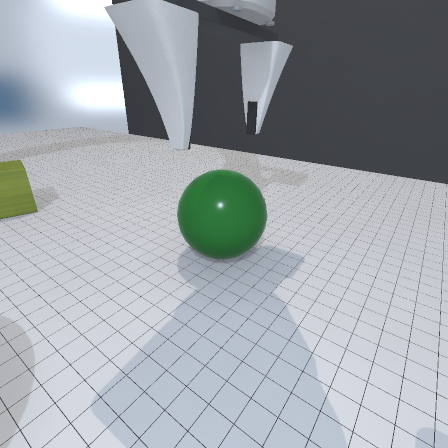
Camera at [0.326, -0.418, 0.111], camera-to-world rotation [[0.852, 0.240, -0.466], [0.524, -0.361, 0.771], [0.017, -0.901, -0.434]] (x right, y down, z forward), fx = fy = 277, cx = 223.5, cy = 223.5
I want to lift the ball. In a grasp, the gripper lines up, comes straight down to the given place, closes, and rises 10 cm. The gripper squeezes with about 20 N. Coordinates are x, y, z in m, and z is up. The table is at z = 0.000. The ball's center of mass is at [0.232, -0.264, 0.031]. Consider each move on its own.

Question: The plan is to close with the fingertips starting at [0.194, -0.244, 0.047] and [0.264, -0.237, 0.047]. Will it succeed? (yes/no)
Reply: no

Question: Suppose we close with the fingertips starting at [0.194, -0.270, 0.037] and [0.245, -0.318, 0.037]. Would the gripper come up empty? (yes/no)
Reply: yes
